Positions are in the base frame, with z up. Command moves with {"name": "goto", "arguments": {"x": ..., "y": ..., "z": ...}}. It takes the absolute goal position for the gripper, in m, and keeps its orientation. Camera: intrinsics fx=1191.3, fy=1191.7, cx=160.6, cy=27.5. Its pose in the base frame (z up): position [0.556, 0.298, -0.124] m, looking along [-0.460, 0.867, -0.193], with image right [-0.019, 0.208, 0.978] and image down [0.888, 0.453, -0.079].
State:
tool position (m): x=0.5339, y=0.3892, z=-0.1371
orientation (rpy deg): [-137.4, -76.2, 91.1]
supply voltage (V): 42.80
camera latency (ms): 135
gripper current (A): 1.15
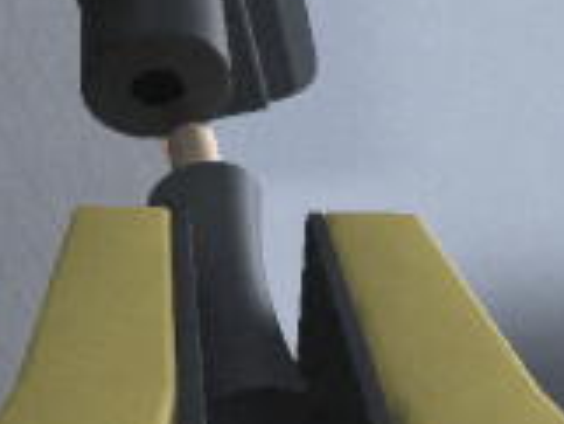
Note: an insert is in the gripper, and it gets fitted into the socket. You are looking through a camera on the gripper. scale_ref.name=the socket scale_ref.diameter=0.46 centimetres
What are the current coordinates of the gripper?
x=0.5339, y=0.3892, z=-0.1371

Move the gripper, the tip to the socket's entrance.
{"name": "goto", "arguments": {"x": 0.5314, "y": 0.3834, "z": -0.1390}}

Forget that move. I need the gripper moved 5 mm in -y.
{"name": "goto", "arguments": {"x": 0.5339, "y": 0.3842, "z": -0.1371}}
